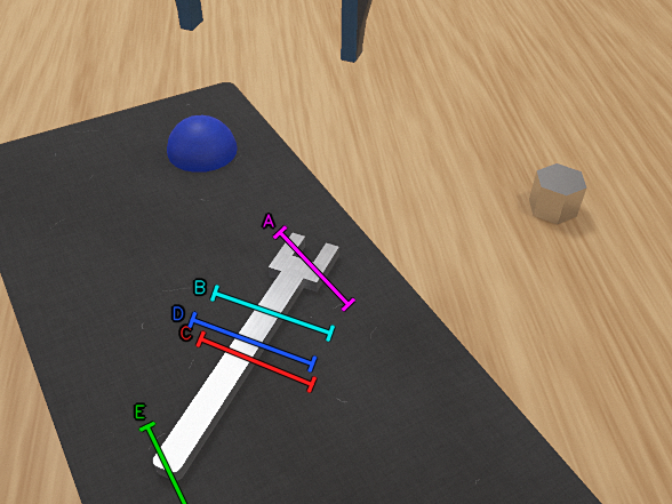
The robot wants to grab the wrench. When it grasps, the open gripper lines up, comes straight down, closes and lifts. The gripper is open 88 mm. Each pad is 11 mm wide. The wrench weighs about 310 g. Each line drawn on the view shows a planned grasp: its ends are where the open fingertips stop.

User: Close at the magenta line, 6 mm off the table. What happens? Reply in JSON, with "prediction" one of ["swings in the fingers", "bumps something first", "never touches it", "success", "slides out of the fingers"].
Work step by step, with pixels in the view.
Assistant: Open fingertips: [280, 232] and [348, 304]
Way in: clear.
The fingers overlap it by 4 mm from their tips.
Width at the pads: 48 mm
Once gripped, the pads press on it about 20° from head-on.
Weight: about 310 g
Center of mass: [257, 333], 73 mm horizontally from the middle of where it's gripped
That's more twist than the pads can resist.
Answer: {"prediction": "swings in the fingers"}
